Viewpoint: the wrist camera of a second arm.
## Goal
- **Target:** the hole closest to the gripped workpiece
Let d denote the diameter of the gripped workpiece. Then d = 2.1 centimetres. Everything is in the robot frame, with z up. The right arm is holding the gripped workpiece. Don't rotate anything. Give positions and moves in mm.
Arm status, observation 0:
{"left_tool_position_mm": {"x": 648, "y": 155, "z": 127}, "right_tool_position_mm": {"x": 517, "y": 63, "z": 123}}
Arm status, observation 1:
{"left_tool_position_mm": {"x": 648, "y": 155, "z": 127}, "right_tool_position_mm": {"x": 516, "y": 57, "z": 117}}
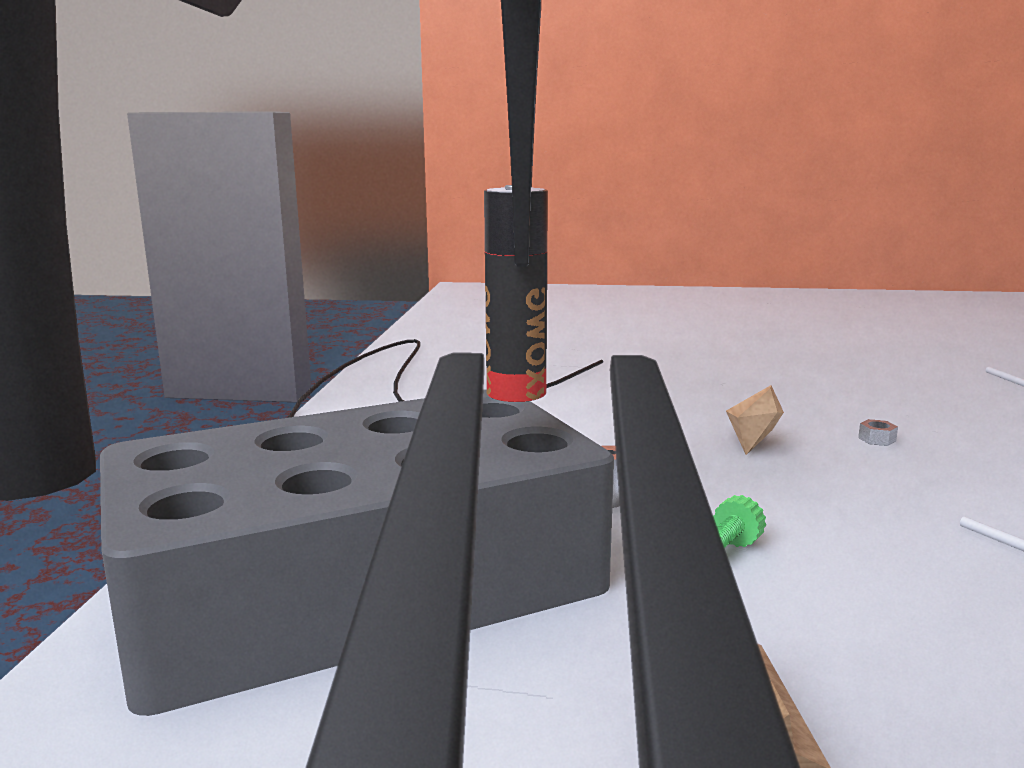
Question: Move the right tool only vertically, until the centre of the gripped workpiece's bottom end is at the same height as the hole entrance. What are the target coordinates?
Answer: {"x": 516, "y": 57, "z": 99}
